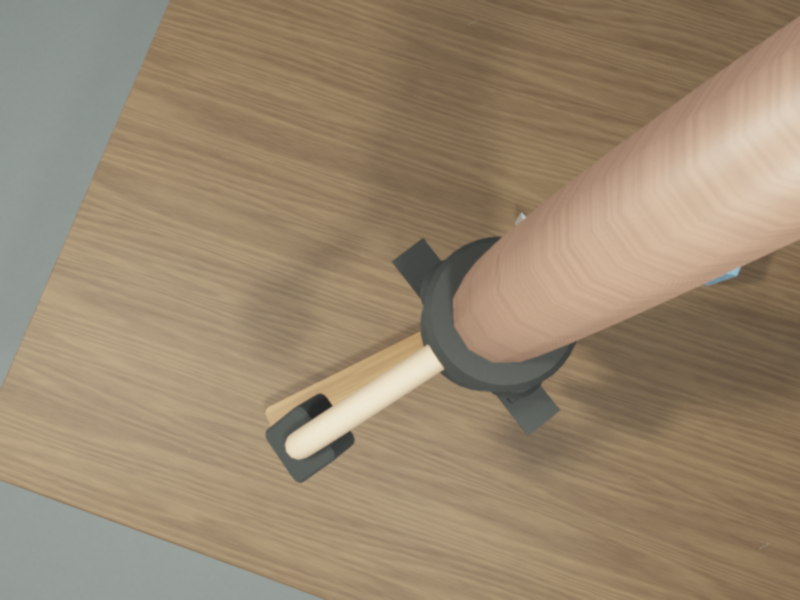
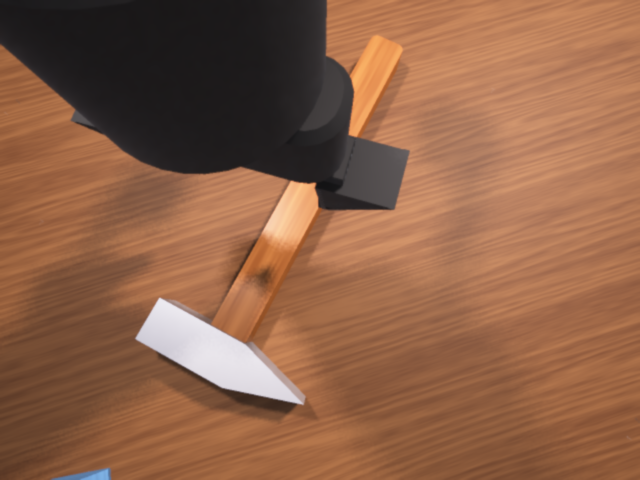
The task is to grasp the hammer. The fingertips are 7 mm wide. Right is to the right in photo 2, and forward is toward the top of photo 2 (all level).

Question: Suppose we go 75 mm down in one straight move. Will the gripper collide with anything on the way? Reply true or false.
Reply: false
